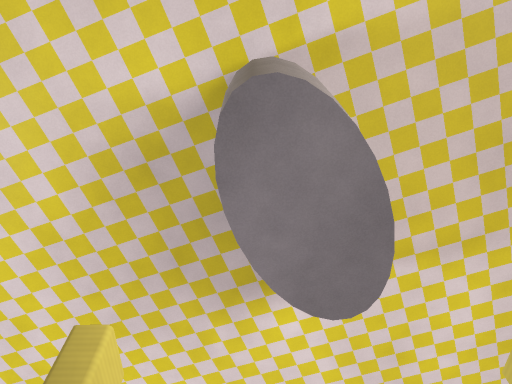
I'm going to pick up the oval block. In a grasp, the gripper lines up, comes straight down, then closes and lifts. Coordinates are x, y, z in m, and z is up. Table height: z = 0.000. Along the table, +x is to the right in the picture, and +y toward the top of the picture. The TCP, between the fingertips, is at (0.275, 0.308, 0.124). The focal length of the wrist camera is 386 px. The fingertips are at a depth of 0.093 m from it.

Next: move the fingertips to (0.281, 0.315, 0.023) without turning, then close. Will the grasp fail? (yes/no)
no
